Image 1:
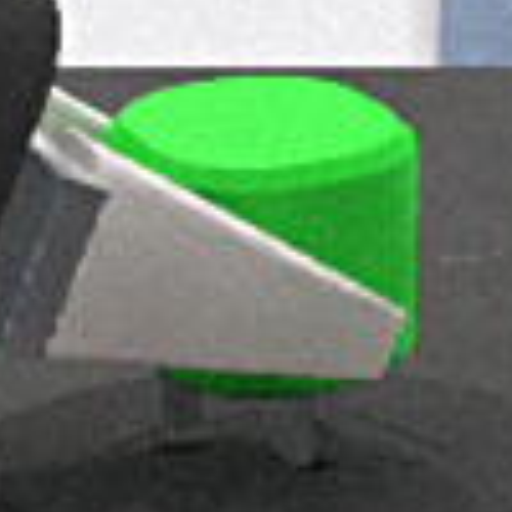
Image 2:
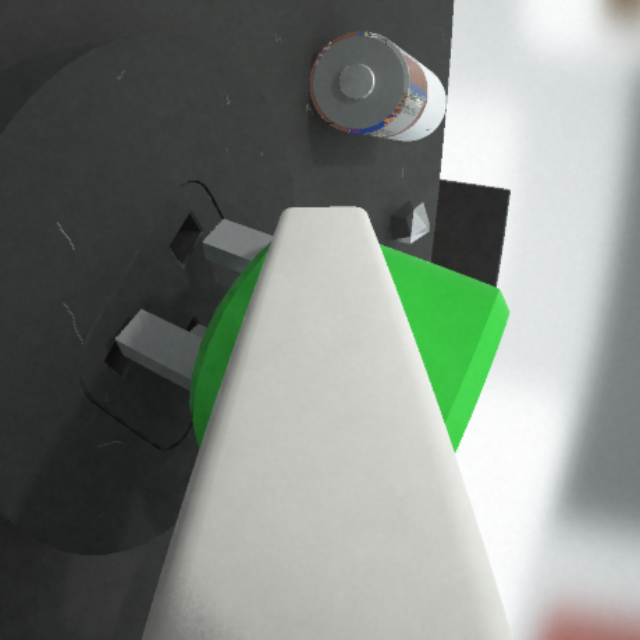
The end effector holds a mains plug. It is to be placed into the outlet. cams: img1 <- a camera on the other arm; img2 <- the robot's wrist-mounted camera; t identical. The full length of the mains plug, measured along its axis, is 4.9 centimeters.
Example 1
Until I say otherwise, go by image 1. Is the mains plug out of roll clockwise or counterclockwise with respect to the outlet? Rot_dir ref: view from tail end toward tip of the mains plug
clockwise

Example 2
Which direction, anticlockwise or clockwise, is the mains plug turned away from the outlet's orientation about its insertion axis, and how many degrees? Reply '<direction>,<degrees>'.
clockwise,10

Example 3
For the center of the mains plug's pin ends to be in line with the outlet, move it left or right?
right

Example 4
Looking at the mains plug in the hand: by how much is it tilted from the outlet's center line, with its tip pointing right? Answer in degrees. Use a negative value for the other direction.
1

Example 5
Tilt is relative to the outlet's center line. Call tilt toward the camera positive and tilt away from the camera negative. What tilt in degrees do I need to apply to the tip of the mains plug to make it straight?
+10°

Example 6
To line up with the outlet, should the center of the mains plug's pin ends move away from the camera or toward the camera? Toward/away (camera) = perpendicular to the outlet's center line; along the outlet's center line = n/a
toward

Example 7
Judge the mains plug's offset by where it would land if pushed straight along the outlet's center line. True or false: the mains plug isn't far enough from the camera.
False

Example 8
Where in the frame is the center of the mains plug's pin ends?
(269,434)

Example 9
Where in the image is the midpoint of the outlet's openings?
(277,449)

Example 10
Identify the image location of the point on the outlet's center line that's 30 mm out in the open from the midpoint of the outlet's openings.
(276,251)

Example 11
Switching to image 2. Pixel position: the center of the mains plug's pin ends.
(185,318)

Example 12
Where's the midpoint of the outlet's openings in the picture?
(181,321)

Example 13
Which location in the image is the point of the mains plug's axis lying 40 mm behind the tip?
(402,415)

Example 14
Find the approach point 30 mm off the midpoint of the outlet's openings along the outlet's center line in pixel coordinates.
(339,359)

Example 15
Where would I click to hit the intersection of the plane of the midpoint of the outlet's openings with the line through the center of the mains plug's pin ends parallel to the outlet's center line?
(176,316)

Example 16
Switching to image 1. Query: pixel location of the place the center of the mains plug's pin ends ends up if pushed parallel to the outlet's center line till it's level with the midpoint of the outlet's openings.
(269,446)

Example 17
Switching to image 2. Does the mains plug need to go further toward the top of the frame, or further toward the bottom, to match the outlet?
Further toward the bottom
